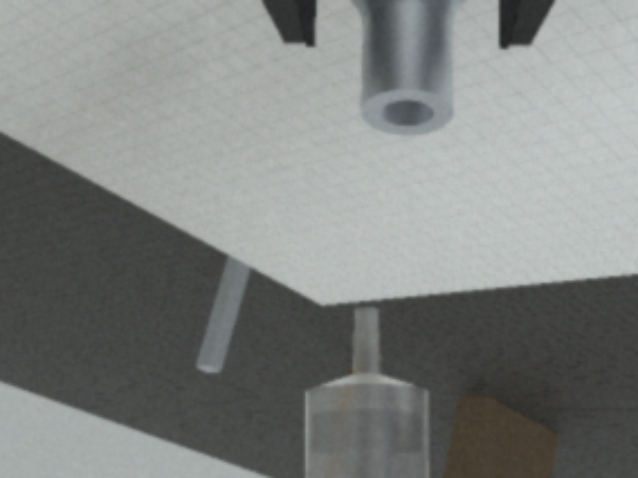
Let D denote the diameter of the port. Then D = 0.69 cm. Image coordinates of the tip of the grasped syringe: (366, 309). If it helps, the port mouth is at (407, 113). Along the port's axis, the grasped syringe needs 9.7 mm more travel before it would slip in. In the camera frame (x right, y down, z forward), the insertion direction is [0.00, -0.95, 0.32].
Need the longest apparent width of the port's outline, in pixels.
52 px
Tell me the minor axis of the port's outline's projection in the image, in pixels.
26 px
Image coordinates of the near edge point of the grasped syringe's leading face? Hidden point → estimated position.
(366, 307)
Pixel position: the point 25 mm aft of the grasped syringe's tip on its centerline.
(366, 451)
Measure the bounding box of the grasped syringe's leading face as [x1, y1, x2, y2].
[355, 307, 377, 312]
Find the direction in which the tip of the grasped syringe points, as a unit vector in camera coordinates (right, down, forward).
[-0.01, -0.97, 0.23]
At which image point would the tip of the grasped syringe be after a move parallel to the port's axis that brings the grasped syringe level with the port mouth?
(367, 259)
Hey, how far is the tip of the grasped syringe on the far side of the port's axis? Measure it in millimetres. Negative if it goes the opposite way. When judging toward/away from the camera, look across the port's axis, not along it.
54
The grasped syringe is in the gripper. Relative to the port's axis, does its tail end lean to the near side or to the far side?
far side
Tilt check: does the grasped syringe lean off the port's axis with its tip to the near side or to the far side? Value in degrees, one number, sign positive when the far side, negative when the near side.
-5
